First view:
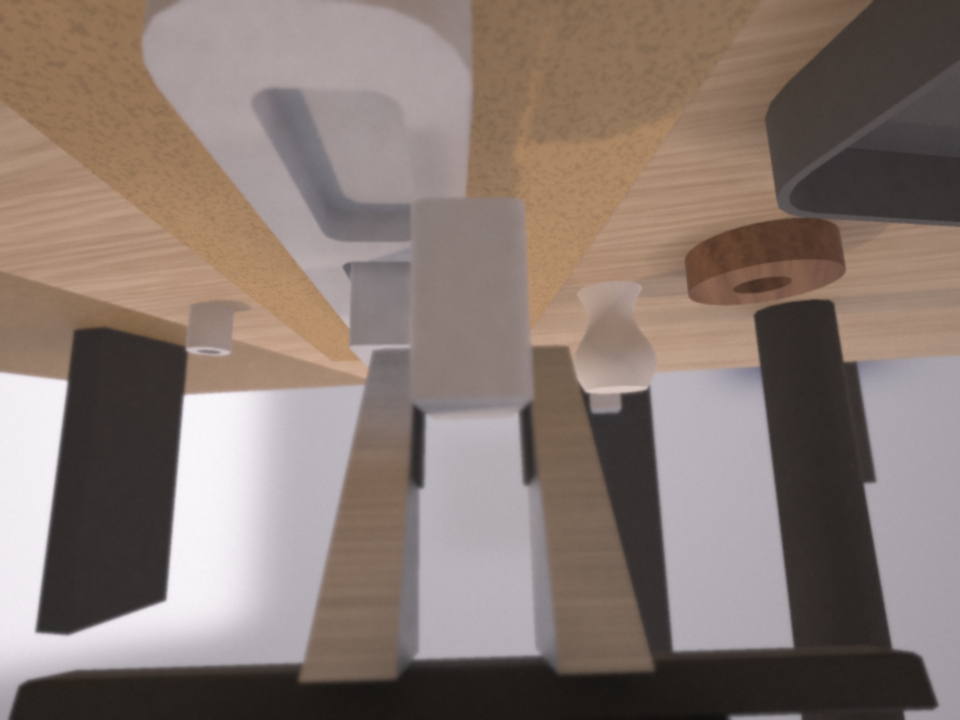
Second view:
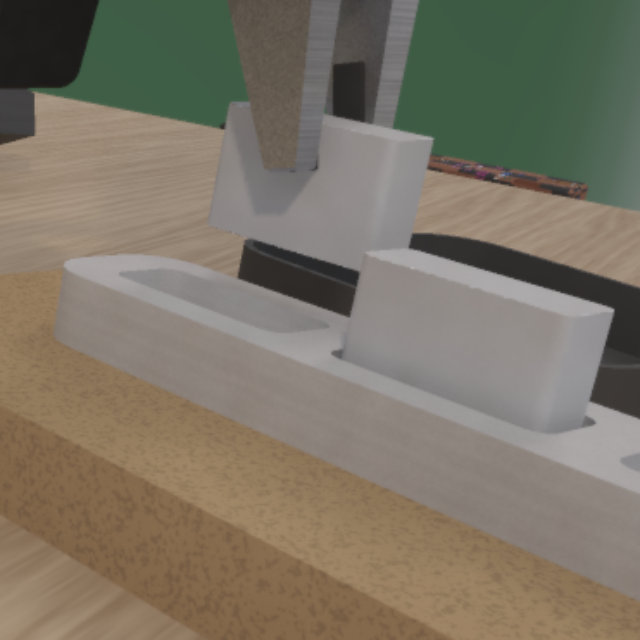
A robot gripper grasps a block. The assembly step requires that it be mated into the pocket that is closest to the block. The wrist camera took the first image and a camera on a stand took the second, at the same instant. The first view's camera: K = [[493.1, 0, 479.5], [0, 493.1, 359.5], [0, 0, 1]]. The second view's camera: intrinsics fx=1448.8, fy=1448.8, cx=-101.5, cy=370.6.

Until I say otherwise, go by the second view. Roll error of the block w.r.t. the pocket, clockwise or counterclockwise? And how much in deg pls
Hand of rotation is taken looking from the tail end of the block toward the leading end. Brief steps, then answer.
Across its leading end, its midline runs from (224, 222) to (387, 271)
Matched to the pocket, that would run from (228, 222) to (384, 271)
So it's rolled about 3° counterclockwise
So: Counterclockwise, 3°

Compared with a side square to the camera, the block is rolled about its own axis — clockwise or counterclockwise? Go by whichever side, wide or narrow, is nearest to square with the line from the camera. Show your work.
Across its leading end, its midline runs from (224, 222) to (387, 271)
Square to the camera, that would run from (204, 228) to (403, 263)
So it's rolled about 33° clockwise
So: Clockwise

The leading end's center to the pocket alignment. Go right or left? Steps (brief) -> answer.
Leading end at (302, 245), pocket at (220, 298)
Gap along the axis ≈ 10.9 mm
Pushed straight in, it lands at (291, 296)
Its miss has a component of 69.8 px right
Scale that way ≈ 5.03 px/mm
Offset = 69.8 / 5.03 = 13.9 mm
So: Left

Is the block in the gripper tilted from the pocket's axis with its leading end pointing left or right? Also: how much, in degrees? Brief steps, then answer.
Leading end at (302, 245)
20 mm back along its center line: (322, 148)
If it were straight, that would be at (322, 148)
The difference has a component of 0.0 px right
At about 5.16 px/mm, that's 0.0 / 5.16 = 0.0 mm
Its tail end leans asin(0.0 / 20) = 0° that way
So: 0°

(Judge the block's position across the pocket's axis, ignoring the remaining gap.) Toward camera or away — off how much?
12.7 mm away from the camera.

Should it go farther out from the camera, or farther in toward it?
Farther in toward the camera, 12.7 mm.

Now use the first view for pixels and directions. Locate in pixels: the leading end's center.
(469, 257)

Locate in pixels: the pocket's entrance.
(354, 185)

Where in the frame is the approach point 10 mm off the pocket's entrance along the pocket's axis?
(353, 243)

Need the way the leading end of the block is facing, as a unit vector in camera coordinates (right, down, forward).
[-0.02, -0.98, 0.18]

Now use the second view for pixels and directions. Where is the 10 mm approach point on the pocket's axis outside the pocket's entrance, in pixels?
(229, 250)

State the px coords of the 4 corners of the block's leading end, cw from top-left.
(202, 224), (246, 220), (408, 268), (365, 273)

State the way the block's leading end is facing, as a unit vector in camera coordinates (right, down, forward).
[-0.11, 0.94, 0.31]

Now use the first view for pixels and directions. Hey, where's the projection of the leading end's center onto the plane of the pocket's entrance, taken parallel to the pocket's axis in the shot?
(467, 197)

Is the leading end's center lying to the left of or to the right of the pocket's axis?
Right
